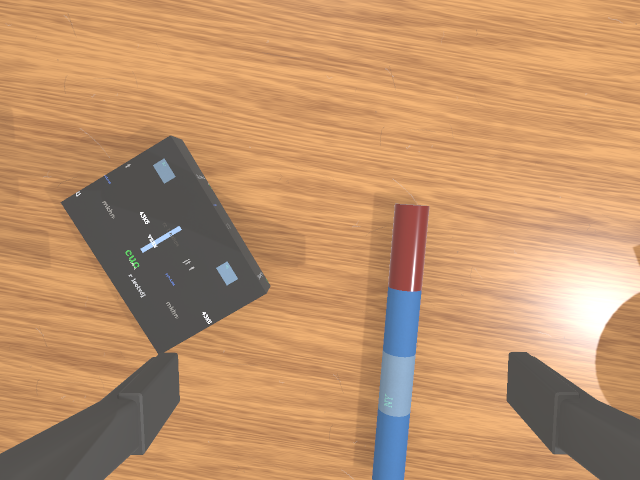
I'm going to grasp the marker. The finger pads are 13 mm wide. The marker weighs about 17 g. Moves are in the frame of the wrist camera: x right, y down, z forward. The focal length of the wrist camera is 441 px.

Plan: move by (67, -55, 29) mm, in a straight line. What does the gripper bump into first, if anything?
Nothing

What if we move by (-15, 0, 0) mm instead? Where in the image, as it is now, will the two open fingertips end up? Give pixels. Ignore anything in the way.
(131, 377) and (458, 376)

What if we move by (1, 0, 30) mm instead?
(208, 353) and (477, 352)

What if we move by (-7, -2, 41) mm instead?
(193, 339) and (445, 339)
